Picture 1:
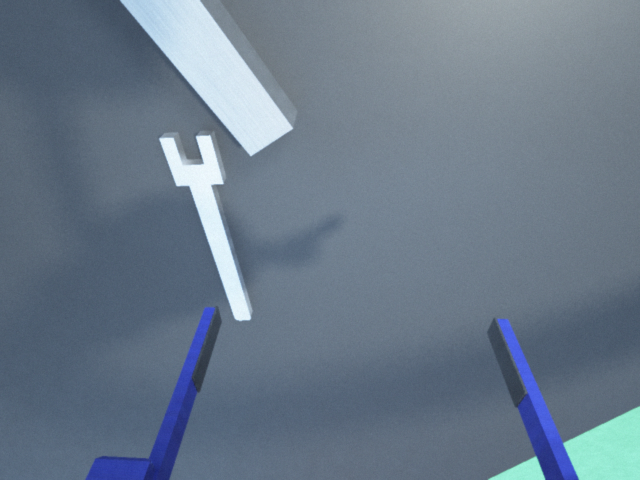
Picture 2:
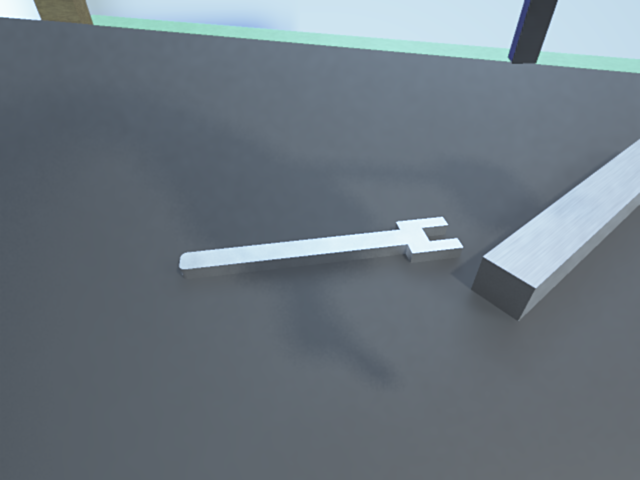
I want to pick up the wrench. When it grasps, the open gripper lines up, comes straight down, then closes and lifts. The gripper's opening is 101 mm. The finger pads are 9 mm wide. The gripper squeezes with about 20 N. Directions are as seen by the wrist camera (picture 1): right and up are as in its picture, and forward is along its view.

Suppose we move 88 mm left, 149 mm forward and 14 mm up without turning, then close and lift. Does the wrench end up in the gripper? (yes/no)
yes
